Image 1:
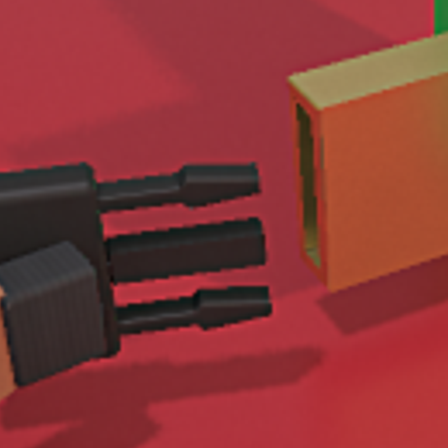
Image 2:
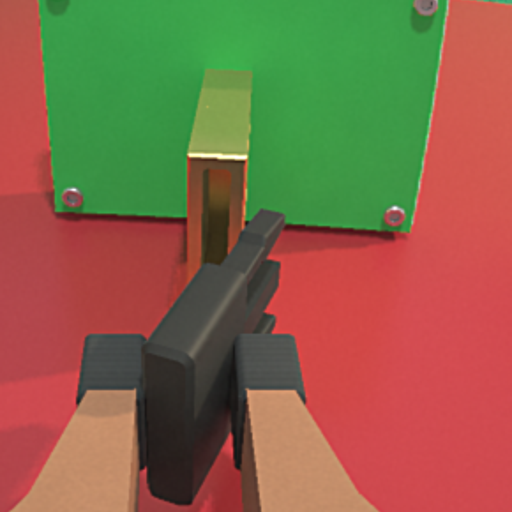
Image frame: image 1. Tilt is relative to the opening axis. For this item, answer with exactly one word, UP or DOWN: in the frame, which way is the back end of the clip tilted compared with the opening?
UP
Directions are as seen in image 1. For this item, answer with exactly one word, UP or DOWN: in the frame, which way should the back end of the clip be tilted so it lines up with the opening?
DOWN
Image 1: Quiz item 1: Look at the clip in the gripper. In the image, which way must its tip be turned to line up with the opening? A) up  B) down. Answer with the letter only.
A
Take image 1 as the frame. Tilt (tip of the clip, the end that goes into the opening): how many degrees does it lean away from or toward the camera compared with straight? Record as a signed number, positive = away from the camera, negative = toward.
-15°
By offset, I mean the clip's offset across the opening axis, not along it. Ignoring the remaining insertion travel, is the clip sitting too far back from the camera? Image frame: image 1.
No.
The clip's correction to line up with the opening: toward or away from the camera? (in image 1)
Away
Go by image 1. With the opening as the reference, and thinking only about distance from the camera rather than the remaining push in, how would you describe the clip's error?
Closer to the camera than the target
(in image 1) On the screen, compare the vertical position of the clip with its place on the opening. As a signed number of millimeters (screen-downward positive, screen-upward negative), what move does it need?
-6 mm
